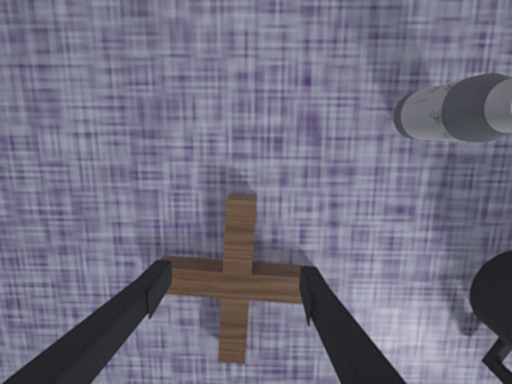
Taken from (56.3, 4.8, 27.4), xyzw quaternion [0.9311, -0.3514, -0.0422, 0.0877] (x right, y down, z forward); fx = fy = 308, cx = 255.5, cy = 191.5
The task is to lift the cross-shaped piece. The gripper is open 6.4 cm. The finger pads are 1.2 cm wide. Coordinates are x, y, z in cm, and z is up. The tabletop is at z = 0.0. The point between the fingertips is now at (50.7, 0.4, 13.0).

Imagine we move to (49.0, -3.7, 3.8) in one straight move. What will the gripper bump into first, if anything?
Nothing

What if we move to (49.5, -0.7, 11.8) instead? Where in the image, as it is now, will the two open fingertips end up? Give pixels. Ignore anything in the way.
(176, 288) and (292, 293)
